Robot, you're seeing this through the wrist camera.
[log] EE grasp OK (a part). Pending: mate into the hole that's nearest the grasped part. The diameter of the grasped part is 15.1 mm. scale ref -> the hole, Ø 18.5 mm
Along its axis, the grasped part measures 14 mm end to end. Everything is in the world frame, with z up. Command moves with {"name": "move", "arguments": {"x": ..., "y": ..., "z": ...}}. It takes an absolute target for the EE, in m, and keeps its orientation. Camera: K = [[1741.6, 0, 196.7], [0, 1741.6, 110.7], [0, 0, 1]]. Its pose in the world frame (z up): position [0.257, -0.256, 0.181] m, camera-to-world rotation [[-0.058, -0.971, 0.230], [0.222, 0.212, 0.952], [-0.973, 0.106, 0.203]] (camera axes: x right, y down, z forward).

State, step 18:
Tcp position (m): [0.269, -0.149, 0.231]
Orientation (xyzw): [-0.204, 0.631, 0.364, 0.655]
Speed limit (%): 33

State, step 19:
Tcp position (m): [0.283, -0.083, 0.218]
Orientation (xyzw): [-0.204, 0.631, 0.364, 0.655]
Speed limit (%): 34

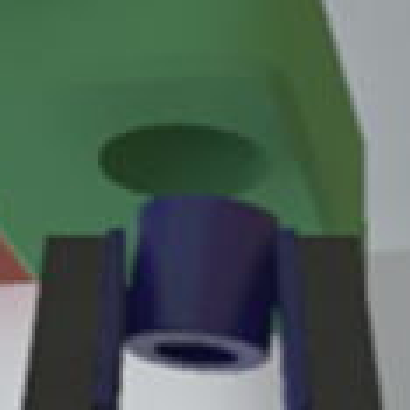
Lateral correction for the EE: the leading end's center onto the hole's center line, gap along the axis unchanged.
{"name": "move", "arguments": {"x": 0.283, "y": -0.082, "z": 0.221}}
